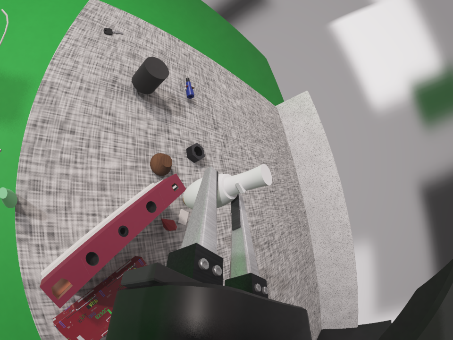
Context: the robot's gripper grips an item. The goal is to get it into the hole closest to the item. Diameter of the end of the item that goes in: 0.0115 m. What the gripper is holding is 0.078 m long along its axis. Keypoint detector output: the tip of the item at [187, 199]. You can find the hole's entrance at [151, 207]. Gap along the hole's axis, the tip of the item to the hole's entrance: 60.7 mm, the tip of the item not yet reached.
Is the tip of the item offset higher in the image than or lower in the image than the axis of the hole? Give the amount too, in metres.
0.004 m lower
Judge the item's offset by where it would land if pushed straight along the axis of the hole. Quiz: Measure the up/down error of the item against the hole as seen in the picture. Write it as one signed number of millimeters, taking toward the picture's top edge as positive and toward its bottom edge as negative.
-4 mm
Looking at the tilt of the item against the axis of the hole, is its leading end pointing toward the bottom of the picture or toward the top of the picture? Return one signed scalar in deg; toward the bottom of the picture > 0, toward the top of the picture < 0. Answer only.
0
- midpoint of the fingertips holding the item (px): [224, 183]
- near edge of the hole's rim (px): [146, 208]
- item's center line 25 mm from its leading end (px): [207, 193]
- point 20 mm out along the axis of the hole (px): [160, 204]
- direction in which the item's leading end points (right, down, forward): [-0.76, 0.31, 0.57]
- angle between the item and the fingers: 73°
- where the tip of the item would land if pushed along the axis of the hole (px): [154, 209]
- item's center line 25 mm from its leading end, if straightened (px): [207, 193]
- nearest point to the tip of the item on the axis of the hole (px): [183, 196]
